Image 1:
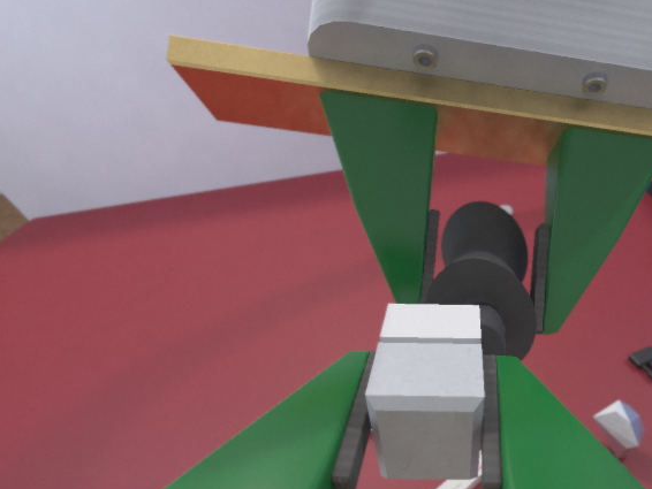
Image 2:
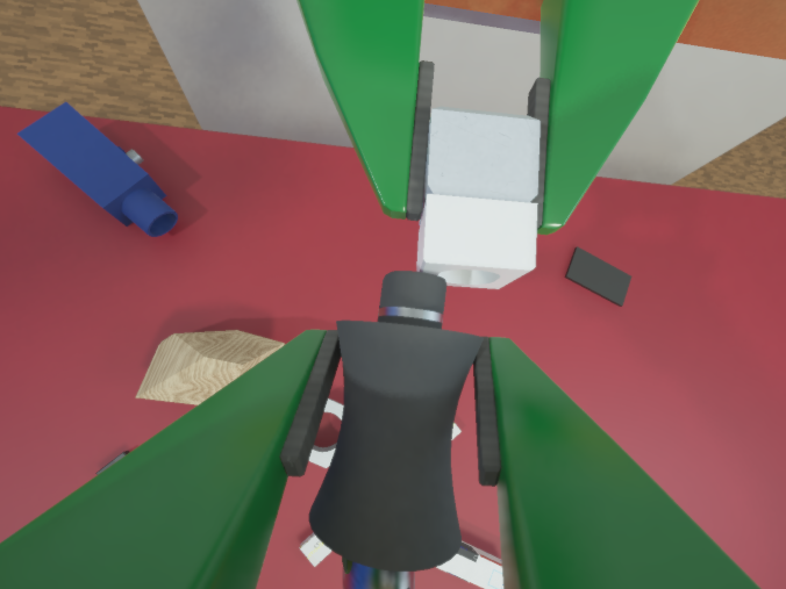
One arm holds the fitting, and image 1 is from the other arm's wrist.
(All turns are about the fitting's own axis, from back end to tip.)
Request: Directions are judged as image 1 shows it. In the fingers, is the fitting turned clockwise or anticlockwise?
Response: anticlockwise
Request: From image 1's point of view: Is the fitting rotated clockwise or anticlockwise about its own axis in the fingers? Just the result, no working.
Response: anticlockwise
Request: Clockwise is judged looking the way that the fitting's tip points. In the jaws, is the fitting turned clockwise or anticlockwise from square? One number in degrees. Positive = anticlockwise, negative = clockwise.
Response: -22
